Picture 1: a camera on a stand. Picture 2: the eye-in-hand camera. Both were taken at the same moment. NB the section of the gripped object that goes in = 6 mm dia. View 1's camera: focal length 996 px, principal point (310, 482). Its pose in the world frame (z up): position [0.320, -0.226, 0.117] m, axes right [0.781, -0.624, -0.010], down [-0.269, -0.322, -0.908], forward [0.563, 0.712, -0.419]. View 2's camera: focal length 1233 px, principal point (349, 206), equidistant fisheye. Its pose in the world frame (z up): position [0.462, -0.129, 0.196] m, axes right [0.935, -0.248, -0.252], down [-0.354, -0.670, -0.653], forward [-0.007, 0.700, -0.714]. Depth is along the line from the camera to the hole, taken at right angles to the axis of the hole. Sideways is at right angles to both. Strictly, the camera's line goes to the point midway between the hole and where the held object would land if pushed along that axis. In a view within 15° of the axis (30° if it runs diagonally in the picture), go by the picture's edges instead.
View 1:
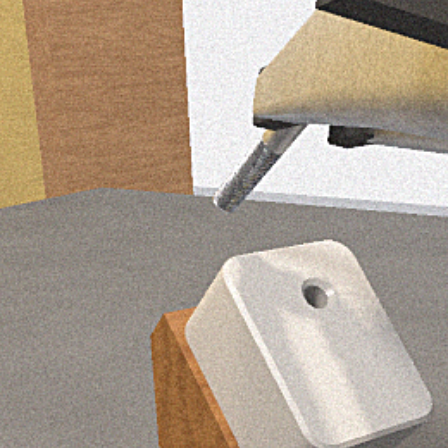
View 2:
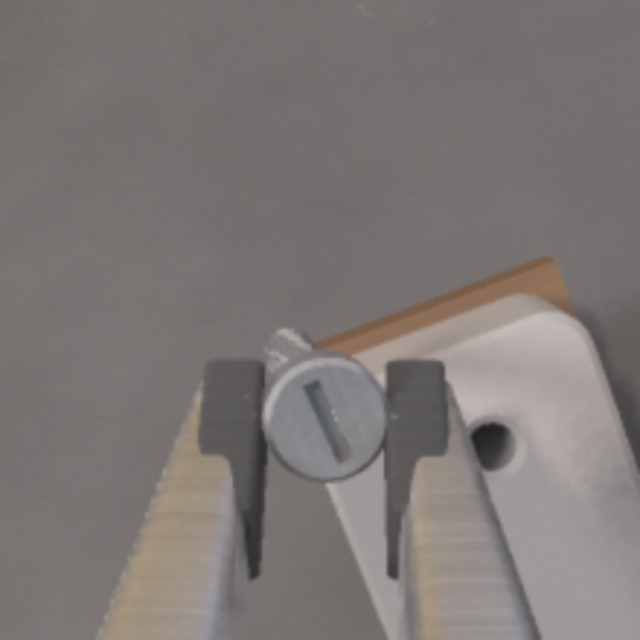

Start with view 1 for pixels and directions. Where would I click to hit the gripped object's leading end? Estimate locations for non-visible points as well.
(224, 202)

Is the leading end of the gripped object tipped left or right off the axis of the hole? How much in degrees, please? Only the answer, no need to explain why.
left, 6.8°

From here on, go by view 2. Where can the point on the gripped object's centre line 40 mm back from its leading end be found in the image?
(326, 418)

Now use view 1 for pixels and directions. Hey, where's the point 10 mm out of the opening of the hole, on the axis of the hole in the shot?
(338, 269)

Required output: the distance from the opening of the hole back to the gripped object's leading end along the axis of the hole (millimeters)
8.6 mm

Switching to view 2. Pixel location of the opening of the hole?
(492, 448)

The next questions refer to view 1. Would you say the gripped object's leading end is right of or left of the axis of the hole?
left

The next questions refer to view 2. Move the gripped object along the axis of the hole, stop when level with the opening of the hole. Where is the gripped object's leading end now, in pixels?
(291, 341)

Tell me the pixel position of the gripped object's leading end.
(288, 351)

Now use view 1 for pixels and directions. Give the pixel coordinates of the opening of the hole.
(318, 294)

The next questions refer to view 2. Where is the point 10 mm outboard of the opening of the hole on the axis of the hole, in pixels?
(502, 466)

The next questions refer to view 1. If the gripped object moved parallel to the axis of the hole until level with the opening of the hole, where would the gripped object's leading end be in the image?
(210, 226)

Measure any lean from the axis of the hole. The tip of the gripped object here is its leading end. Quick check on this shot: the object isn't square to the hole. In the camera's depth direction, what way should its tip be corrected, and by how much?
Away from the camera, 3.7°

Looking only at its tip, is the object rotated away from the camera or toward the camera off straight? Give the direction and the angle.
Toward the camera, 3.7°

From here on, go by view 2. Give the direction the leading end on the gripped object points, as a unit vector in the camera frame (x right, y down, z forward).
[-0.13, -0.03, 0.99]

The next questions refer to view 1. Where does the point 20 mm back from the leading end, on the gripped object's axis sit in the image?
(271, 146)

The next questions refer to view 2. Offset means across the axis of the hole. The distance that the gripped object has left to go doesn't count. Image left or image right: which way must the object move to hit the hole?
Image right

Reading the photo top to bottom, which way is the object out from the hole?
Toward the top
